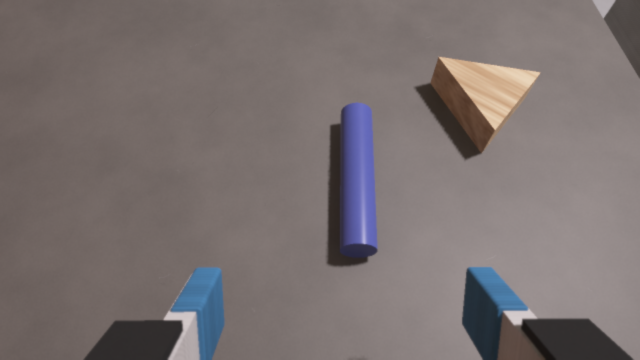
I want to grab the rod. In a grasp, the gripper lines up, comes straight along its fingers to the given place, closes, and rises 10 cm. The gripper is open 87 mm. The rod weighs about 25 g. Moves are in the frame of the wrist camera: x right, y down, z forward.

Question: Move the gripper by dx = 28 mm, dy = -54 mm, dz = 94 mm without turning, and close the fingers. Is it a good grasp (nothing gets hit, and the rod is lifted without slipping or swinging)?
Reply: Yes
